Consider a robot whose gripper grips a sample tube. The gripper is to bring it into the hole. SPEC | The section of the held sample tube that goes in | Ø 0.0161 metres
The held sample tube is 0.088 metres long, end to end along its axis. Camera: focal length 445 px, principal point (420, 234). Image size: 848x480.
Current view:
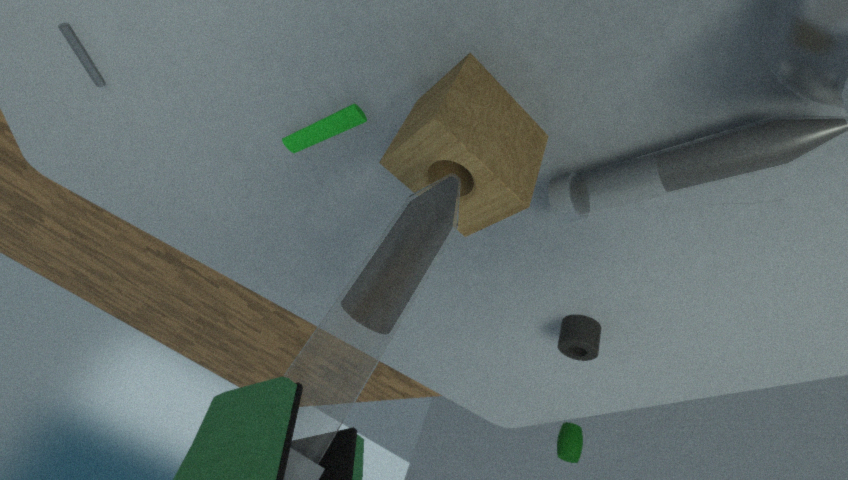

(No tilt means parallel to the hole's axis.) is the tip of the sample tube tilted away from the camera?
no
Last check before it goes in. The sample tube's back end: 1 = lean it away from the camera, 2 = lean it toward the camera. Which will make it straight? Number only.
2
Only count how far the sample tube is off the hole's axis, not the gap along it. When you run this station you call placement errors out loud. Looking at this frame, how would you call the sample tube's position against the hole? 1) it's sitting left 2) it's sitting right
2
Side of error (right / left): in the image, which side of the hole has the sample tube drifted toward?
Right
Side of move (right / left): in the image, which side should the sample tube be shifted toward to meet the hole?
Left
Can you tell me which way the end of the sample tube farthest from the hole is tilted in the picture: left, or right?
Left
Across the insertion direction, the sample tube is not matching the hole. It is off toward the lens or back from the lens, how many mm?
Toward the lens, 18.4 mm.
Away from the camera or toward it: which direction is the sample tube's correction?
Away from the camera.
